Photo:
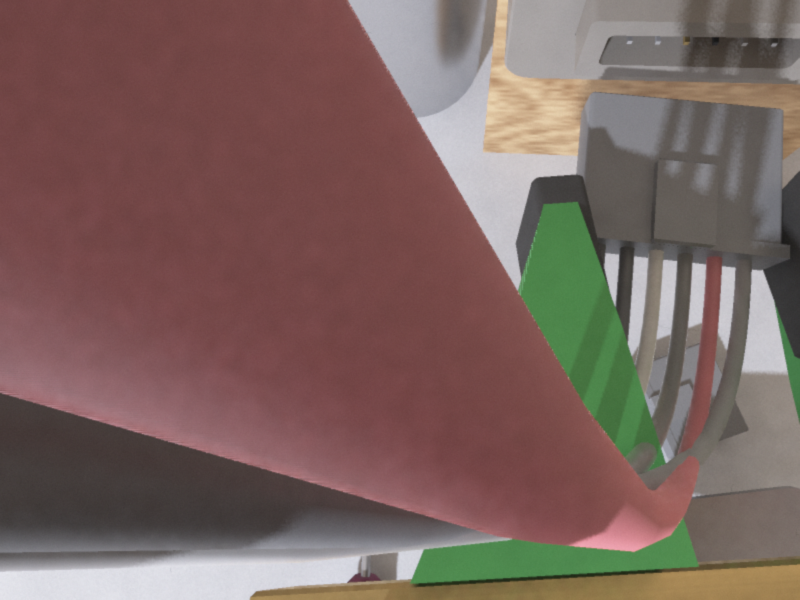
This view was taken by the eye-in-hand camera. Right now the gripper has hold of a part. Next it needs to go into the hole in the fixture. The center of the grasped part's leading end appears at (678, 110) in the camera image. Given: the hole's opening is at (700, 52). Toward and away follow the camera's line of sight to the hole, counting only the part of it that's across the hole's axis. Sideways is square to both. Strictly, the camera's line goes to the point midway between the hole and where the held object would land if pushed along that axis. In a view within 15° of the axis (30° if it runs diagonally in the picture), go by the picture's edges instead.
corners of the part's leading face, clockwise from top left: (591, 90), (785, 107), (760, 129), (580, 112)
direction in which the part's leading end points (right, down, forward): [0.13, -0.98, 0.17]
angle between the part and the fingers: 18.5°
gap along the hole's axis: 8 mm
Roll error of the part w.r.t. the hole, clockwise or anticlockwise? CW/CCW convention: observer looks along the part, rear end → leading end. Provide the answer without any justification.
clockwise
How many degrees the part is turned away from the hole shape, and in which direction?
2.6° clockwise
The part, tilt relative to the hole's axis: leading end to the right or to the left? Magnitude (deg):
2.5° right
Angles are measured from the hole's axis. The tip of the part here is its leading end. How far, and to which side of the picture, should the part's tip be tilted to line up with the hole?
2.5° to the left
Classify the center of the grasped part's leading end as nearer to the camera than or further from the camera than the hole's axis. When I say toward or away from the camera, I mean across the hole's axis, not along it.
further
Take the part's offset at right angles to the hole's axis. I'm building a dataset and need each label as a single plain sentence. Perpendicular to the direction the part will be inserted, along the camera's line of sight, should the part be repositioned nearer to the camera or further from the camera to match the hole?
It should be repositioned nearer to the camera.
